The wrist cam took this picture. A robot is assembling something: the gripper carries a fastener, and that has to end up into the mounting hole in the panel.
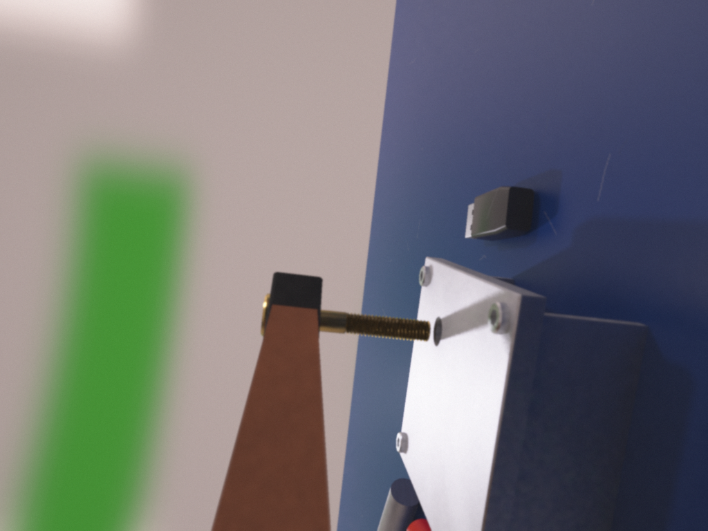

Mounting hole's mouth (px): [437, 331]
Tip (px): [428, 331]
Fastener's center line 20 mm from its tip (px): [355, 324]
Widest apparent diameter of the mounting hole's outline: 26 px
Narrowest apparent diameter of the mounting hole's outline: 7 px
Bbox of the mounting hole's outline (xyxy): [433, 318, 441, 344]
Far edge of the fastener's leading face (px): [425, 331]
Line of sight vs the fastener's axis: 75 degrees
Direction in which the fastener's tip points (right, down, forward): [0.99, 0.11, 0.12]
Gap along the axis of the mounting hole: 1.7 mm
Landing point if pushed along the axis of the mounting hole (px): [434, 331]
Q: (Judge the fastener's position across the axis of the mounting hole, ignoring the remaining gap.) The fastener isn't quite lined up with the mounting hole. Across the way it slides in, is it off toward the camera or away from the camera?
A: away
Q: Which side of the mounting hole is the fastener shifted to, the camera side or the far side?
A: The far side, 3.0 mm.
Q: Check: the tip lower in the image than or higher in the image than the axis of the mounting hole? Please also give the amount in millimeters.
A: 0.2 mm lower
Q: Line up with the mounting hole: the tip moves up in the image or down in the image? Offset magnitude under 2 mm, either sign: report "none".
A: none
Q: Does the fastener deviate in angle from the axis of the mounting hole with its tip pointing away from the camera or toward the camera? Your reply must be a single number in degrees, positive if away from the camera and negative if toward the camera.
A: 0
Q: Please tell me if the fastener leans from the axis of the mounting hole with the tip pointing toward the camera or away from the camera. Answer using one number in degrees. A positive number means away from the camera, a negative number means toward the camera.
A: 0
